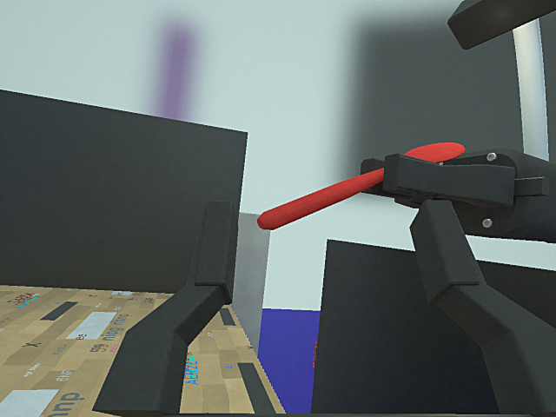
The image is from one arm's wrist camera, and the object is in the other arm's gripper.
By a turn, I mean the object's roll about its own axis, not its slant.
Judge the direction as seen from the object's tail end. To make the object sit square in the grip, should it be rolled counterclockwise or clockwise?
Clockwise

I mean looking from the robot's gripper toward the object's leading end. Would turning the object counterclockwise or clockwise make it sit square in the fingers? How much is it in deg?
Clockwise, 16°

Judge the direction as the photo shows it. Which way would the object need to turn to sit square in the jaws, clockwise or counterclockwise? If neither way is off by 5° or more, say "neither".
Counterclockwise
